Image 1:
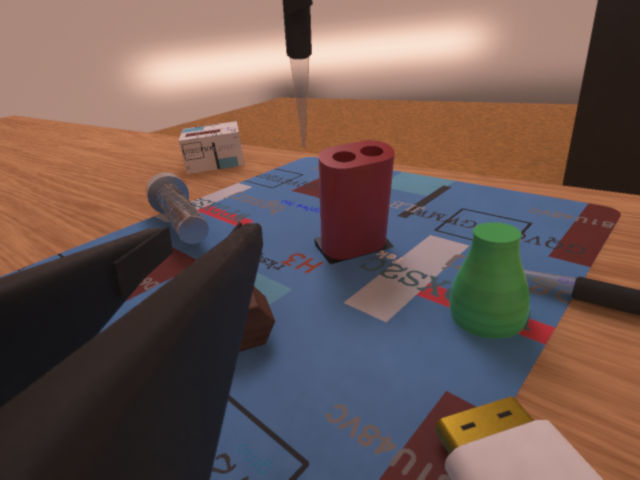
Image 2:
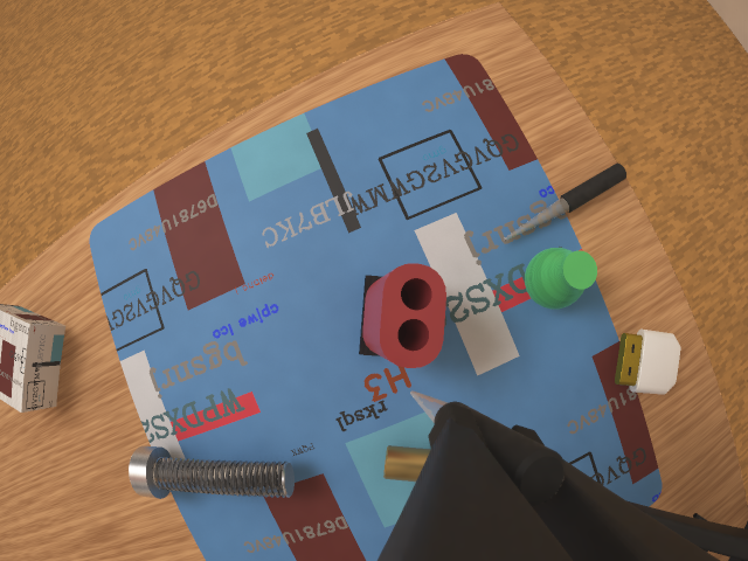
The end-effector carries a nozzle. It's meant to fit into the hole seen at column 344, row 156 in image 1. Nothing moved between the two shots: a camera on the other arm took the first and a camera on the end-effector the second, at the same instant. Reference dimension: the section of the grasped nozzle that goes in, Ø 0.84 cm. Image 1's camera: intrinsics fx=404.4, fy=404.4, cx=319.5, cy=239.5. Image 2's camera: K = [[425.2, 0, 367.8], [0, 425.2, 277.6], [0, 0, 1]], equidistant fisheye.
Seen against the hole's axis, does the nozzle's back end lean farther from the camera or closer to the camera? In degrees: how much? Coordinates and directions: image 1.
2° closer
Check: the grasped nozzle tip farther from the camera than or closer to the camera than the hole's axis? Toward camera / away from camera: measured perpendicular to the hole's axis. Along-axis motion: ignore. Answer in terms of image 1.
Closer
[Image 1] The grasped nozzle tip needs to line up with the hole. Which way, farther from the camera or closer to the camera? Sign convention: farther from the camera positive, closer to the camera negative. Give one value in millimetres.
6.7
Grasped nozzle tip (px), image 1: [304, 146]
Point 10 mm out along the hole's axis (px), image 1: [344, 138]
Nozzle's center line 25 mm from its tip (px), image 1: [301, 95]
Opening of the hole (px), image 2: [413, 334]
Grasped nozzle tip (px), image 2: [412, 393]
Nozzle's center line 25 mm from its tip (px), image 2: [433, 407]
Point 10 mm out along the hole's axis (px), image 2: [419, 335]
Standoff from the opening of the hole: 9.1 mm
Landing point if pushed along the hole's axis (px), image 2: [407, 389]
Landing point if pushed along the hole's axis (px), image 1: [305, 163]
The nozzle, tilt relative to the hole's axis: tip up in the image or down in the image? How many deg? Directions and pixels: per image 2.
1° up
